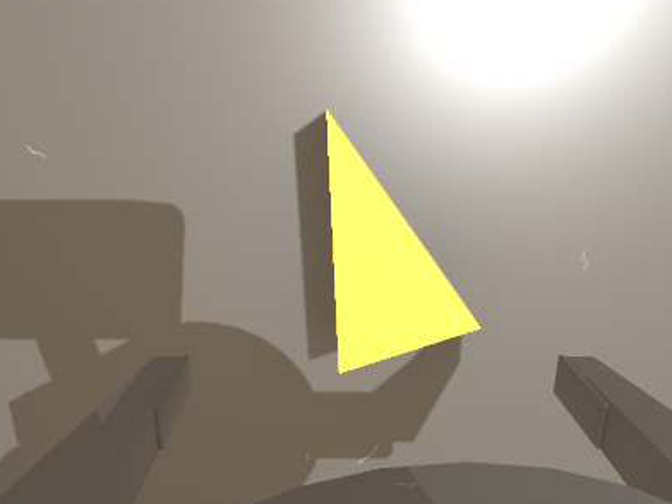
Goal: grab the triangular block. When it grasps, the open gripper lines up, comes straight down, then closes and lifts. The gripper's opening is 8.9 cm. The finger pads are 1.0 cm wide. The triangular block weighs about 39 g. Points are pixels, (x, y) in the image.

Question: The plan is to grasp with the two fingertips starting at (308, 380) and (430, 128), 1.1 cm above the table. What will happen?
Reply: It's held firmly, and lifts cleanly.
